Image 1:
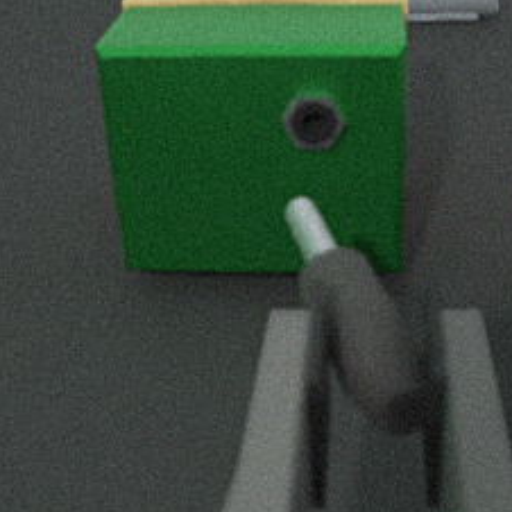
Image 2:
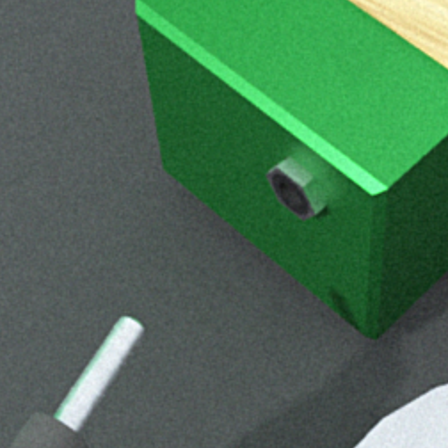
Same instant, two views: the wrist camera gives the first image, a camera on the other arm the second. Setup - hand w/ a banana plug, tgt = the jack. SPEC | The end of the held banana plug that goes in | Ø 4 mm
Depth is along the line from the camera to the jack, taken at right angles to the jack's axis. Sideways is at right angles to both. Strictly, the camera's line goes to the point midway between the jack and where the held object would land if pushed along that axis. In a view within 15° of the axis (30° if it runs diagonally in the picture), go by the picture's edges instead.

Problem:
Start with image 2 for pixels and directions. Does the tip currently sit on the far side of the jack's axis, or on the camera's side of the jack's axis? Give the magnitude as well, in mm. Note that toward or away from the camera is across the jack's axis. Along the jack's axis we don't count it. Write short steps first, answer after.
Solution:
Image 2: tip at [134, 323], jack at [290, 194]
Image 1: tip at [299, 210], jack at [313, 123]
Let g be the gap along the axis, d the offset away from image 2's camera, and s the offset downward in image 2
s ≈ -0.6 mm
In image 2 it looks 27.5 mm out along the axis: 0.92 g + 0.39 d = 27.5
In image 1 it looks 11.6 mm out along the axis: 0.42 g + 0.87 d + 0.26 s = 11.6
Solving: g = 30.4 mm, d = -1.2 mm
Answer: Camera's side, 1.2 mm
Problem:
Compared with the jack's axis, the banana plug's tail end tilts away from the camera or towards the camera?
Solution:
Towards
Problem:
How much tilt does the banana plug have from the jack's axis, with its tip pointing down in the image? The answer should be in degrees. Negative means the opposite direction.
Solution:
-15
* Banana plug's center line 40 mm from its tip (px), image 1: [395, 395]
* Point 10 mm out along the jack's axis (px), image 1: [309, 151]
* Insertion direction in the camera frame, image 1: [-0.02, -0.43, 0.90]
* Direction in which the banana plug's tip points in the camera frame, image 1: [-0.31, -0.38, 0.87]
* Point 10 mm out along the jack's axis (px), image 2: [241, 236]
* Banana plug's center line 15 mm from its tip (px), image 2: [73, 413]
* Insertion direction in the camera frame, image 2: [0.68, -0.58, 0.45]
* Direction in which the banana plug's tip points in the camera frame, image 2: [0.43, -0.69, 0.58]
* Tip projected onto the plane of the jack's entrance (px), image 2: [290, 189]
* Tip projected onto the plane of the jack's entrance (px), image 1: [313, 115]
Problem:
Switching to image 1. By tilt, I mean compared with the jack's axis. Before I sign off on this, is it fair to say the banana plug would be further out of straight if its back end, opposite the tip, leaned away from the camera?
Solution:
No
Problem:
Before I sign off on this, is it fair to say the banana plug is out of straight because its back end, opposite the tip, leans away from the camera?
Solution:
No
